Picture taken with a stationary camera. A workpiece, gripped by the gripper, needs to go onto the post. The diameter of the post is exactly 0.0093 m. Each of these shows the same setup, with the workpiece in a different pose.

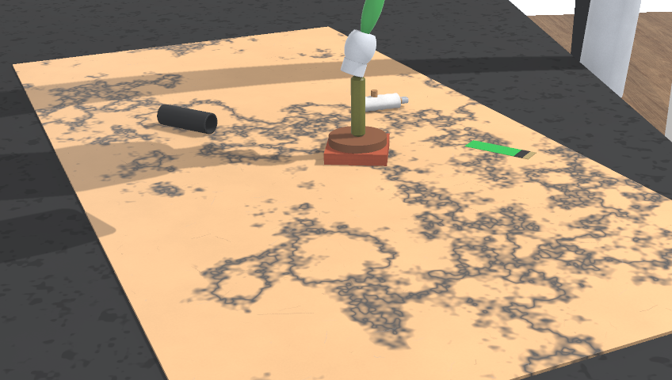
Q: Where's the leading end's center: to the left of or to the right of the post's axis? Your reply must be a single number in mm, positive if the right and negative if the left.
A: -4.0
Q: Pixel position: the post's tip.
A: [358, 76]
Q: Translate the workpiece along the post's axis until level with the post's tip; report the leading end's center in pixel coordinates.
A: [351, 77]
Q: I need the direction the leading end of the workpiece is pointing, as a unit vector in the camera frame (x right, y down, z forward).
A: [-0.30, 0.93, 0.22]

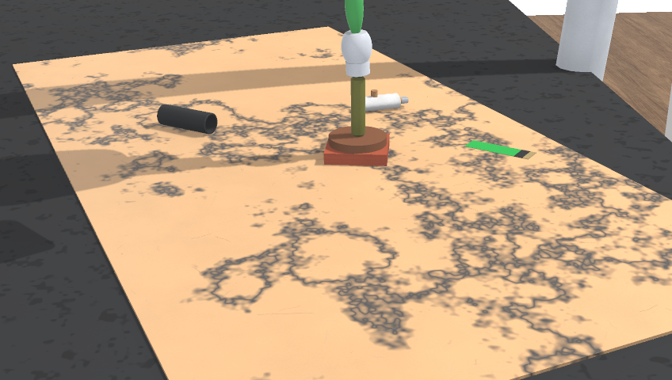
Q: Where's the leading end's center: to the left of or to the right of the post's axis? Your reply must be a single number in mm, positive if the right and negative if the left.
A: 0.1
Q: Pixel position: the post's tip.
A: [358, 76]
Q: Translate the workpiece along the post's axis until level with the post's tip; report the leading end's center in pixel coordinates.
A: [358, 76]
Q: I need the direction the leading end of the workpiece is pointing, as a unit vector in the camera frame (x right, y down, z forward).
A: [0.07, 0.91, 0.41]

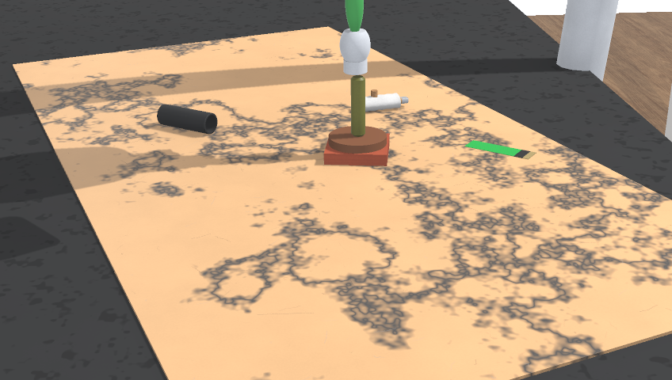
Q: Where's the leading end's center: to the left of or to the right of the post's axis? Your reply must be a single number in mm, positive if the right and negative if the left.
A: -1.6
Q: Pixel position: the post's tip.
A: [358, 76]
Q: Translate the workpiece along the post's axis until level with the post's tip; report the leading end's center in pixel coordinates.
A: [355, 75]
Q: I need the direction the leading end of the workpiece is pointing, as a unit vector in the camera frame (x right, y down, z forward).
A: [0.02, 0.92, 0.40]
